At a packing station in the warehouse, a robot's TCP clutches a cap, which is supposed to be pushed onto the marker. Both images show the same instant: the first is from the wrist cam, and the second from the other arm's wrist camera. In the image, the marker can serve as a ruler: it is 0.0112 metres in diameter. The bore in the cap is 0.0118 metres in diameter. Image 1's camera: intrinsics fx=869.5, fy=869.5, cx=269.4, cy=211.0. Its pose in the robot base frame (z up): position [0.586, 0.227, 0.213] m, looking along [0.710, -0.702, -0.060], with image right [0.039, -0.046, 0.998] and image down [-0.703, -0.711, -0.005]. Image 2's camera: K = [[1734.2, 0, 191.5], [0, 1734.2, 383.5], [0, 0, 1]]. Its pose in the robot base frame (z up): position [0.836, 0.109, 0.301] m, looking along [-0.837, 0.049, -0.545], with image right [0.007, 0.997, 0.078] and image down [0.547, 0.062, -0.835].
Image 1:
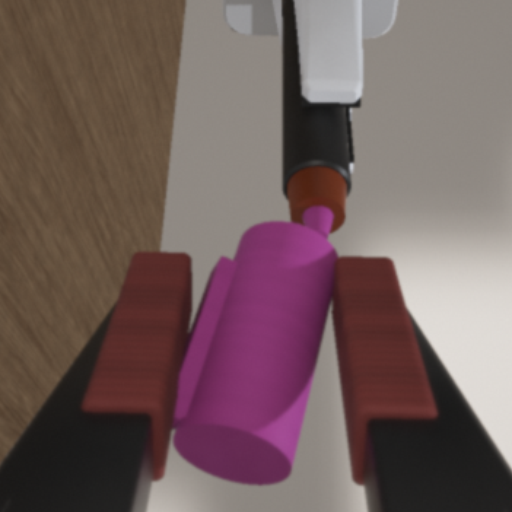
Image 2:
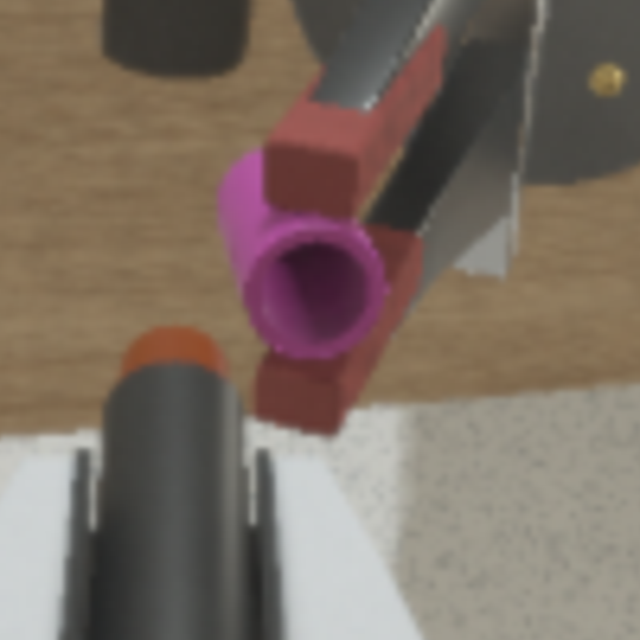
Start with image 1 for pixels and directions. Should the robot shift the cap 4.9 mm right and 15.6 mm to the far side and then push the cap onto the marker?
No. Tilt the cap's back end 13° right and 3° to the near side, pivoting on its leading end. Then make that move, and slide it straight on.
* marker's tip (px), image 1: (318, 237)
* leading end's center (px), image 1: (289, 254)
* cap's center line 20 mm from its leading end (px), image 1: (257, 366)
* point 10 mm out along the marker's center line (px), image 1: (320, 279)
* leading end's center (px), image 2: (315, 293)
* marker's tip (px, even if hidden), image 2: (174, 340)
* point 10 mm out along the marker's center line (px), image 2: (174, 286)
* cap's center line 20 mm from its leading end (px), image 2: (291, 238)
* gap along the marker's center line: 18.3 mm
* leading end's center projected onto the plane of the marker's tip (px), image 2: (326, 390)
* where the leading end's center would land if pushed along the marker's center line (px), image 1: (288, 172)
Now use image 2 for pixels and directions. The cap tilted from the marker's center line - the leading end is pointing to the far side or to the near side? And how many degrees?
12° to the near side
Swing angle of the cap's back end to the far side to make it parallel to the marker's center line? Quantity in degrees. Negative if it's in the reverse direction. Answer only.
-12
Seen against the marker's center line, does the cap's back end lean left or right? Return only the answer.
left
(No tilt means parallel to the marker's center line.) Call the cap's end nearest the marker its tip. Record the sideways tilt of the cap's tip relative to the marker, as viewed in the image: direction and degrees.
Right, 5°
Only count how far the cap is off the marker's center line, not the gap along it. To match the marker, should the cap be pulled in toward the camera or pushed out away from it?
Pulled in
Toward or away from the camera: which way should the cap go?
Toward the camera
